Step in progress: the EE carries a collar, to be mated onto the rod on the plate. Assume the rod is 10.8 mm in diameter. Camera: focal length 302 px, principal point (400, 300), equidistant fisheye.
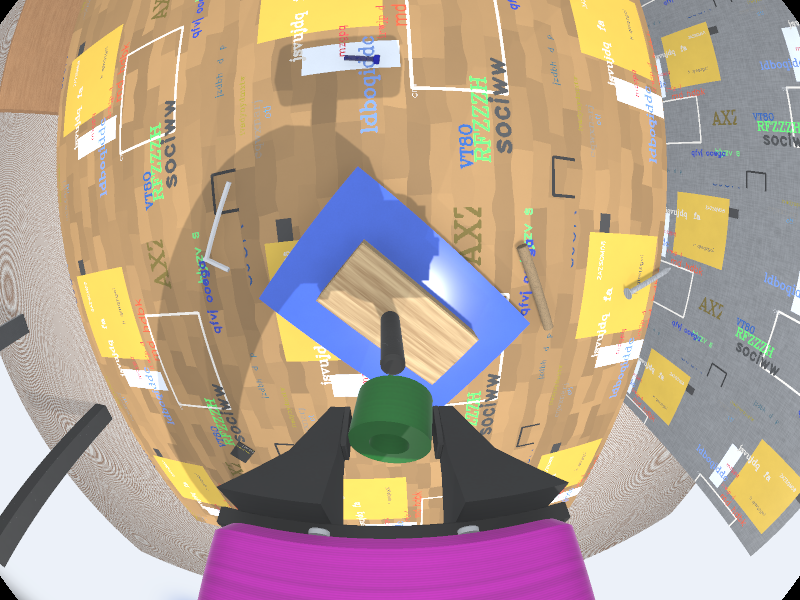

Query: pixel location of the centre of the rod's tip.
(393, 367)
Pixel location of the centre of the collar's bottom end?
(395, 400)
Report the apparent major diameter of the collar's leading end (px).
74 px
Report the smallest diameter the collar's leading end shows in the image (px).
46 px
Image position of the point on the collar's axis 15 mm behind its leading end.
(390, 434)
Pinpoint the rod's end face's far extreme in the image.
(393, 374)
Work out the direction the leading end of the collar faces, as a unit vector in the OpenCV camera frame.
[0.09, -0.53, 0.84]
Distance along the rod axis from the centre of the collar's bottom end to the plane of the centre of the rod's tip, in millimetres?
21 mm
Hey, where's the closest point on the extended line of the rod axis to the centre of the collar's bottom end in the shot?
(395, 397)
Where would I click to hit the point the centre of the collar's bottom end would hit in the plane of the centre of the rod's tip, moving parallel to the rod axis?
(393, 369)
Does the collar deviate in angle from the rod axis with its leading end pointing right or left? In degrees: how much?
right, 9°
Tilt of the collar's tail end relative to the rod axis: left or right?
left
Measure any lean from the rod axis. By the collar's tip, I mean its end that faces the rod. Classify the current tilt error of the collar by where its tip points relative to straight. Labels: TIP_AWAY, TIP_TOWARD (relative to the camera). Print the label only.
TIP_TOWARD
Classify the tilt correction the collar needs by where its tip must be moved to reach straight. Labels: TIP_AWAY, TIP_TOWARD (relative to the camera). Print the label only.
TIP_AWAY
